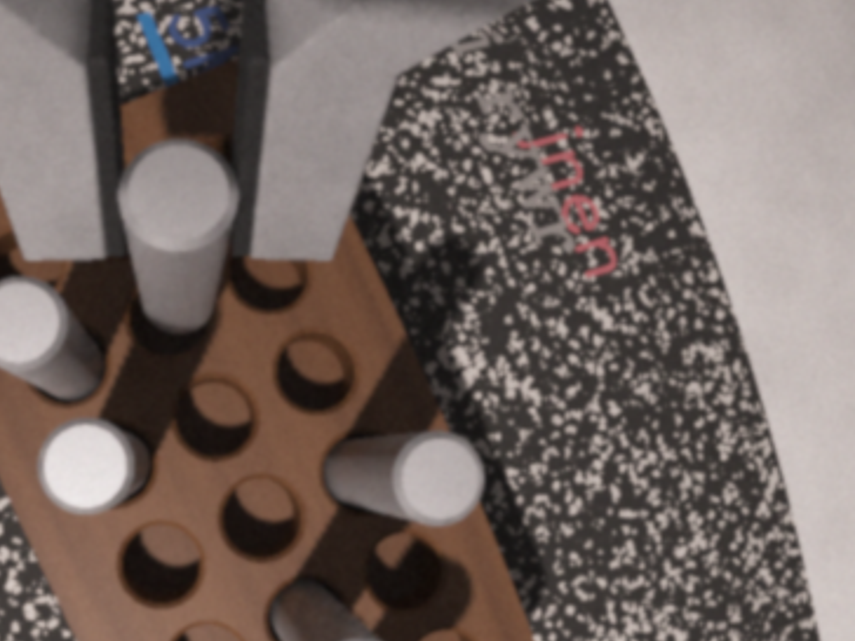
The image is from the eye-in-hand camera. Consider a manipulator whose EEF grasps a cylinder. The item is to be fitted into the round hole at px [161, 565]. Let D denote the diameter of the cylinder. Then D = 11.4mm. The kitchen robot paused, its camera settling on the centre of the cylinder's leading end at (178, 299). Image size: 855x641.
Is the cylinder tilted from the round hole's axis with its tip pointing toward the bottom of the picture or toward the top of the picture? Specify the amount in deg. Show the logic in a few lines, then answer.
Tip at (178, 299)
50 mm back along its center line: (178, 226)
If it were straight, that would be at (178, 226)
The difference has a component of 0.0 px toward the bottom of the picture
At about 8.83 px/mm, that's 0.0 / 8.83 = 0.0 mm
Its rear end leans asin(0.0 / 50) = 0° that way
Answer: 0°
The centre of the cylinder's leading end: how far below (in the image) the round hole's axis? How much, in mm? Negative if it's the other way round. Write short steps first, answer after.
Tip at (178, 299), round hole at (161, 565)
Gap along the axis ≈ 9.4 mm
Pushed straight in, it lands at (178, 308)
Its miss has a component of 258.4 px toward the top of the picture
Scale that way ≈ 5.99 px/mm
Offset = 258.4 / 5.99 = 43.1 mm
Answer: -43.1
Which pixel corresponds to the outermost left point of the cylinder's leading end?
(148, 299)
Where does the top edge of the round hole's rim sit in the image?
(161, 525)
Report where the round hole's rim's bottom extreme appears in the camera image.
(161, 604)
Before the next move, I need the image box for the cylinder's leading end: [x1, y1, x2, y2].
[148, 270, 208, 328]
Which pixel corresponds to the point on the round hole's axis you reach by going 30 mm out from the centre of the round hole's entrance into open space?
(157, 588)
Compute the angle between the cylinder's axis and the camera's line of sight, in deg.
9°
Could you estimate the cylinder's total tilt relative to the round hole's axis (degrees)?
0°
